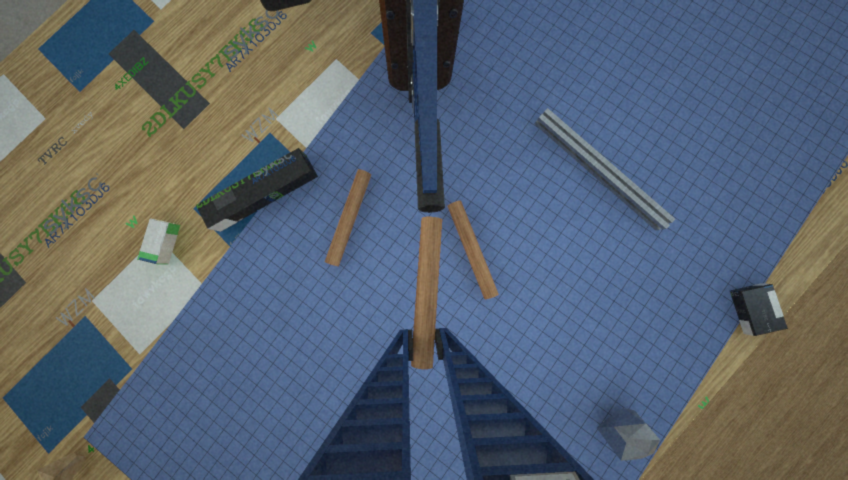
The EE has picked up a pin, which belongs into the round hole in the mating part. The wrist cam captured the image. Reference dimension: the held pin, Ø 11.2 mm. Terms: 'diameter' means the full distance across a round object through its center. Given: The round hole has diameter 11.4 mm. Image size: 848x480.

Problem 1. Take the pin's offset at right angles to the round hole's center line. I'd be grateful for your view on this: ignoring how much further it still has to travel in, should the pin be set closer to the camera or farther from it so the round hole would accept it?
closer

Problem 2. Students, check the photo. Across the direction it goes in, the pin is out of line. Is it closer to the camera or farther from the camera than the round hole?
Farther

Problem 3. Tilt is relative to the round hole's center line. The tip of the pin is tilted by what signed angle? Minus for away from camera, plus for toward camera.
+4.2°

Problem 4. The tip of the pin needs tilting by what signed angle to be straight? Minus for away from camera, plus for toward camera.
-4.2°

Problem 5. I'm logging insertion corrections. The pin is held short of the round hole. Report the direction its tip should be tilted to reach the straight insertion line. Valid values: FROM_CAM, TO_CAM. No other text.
FROM_CAM

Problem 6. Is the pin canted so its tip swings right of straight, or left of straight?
Right
